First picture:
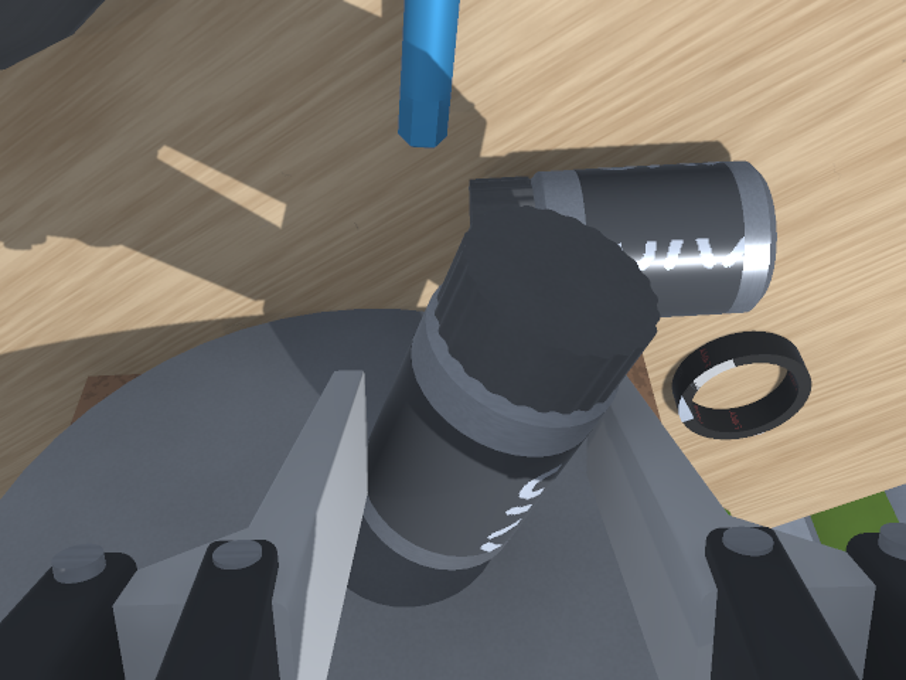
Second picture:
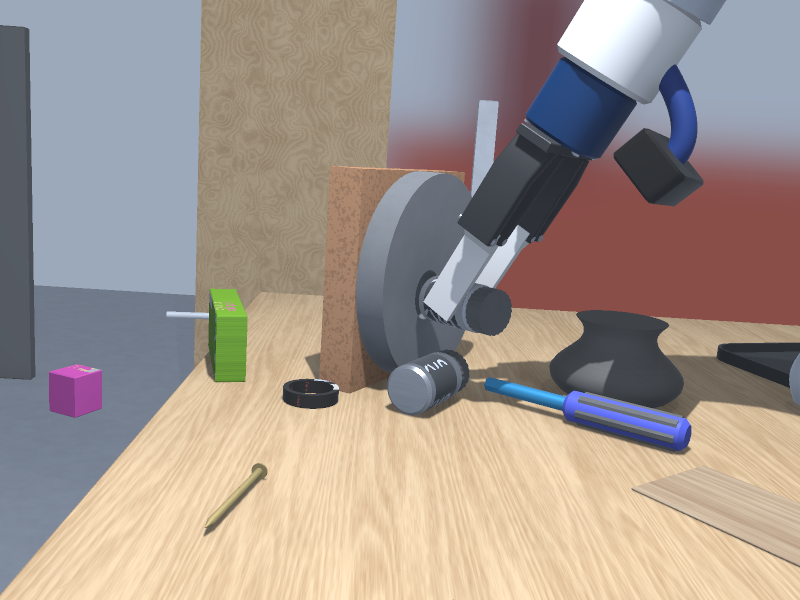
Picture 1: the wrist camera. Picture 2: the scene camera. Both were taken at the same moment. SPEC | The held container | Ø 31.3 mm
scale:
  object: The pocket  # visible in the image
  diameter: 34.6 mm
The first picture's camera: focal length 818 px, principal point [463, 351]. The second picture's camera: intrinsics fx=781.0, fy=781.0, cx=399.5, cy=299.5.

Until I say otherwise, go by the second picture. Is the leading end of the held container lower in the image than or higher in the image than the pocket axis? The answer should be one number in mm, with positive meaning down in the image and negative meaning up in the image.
1

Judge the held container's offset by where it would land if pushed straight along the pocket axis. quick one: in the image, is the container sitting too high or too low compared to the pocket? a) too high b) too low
b

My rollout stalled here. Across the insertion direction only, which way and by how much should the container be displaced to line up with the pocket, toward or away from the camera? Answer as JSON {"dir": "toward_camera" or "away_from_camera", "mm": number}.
{"dir": "away_from_camera", "mm": 5}

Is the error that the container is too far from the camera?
No

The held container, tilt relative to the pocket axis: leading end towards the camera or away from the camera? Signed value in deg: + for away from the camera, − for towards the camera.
20.1

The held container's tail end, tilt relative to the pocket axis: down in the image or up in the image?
Down

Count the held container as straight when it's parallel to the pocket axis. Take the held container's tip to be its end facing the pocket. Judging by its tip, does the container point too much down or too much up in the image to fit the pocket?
up
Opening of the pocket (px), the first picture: [410, 523]
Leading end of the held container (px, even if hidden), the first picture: [434, 497]
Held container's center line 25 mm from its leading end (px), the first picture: [481, 417]
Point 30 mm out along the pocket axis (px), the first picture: [399, 426]
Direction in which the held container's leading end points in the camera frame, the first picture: [-0.33, 0.65, 0.68]
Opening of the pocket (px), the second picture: [427, 294]
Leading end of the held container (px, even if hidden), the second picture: [434, 297]
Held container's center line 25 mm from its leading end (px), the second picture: [459, 303]
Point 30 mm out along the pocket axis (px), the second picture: [466, 301]
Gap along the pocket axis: 8 mm
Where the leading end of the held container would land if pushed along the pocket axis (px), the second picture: [423, 296]
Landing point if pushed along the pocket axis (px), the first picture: [436, 521]

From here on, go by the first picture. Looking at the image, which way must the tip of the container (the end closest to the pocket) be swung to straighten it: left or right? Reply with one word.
right
